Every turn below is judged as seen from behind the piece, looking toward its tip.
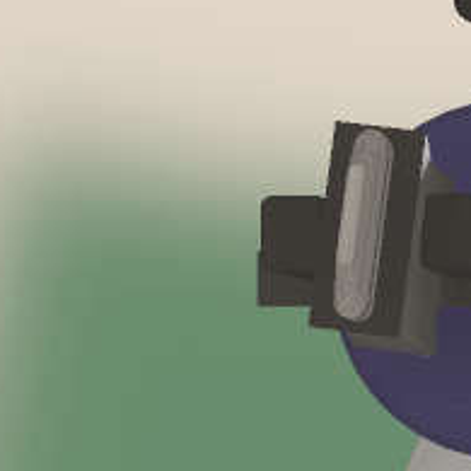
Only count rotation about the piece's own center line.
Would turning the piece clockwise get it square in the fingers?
Yes

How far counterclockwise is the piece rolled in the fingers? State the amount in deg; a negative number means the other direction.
7
